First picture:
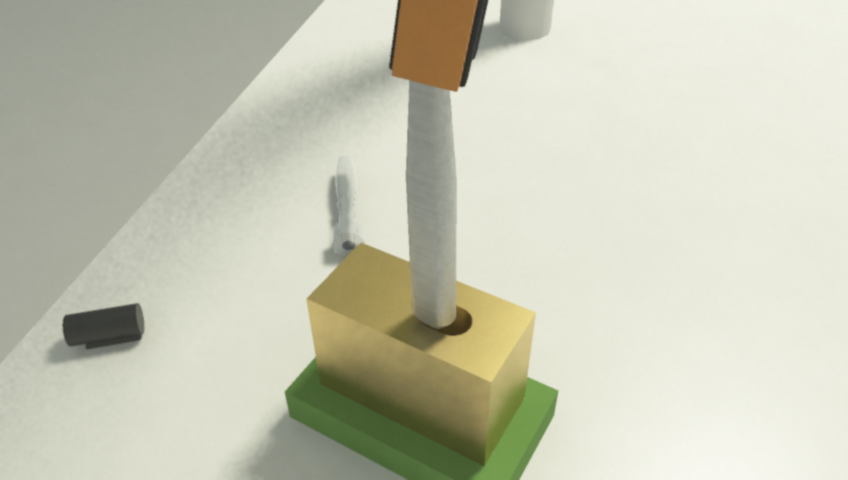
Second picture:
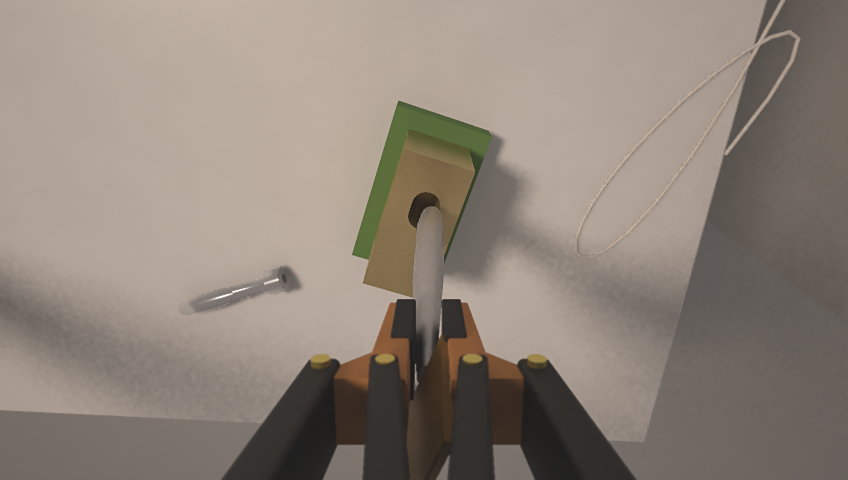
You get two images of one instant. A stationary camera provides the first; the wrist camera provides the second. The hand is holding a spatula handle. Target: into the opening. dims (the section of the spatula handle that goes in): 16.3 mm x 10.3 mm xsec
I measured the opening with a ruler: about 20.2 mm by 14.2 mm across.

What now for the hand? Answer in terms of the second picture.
Twist the spatula handle 3° anticlockwise, as seen from its rear end. Move the spatula handle 0.28 cm to the left and 0.35 cm nearer to the camera. Then push it straight in.
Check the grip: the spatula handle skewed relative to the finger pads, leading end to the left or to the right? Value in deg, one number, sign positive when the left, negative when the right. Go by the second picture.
-1
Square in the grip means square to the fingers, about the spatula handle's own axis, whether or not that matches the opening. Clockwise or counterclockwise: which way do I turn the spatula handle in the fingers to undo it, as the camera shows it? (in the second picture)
counterclockwise
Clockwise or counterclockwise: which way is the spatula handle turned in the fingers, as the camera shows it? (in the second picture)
clockwise
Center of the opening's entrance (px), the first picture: (445, 317)
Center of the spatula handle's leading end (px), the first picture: (433, 319)
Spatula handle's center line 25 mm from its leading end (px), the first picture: (432, 268)
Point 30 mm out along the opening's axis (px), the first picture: (446, 255)
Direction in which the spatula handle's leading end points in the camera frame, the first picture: [0.02, 0.75, 0.66]
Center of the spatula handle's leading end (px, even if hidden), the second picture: (429, 218)
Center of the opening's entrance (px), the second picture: (424, 211)
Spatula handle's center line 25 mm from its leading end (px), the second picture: (429, 238)
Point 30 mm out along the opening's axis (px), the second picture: (423, 233)
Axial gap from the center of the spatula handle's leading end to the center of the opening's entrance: 0.09 cm
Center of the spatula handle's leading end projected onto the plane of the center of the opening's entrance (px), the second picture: (429, 217)
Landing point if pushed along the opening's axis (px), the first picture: (433, 321)
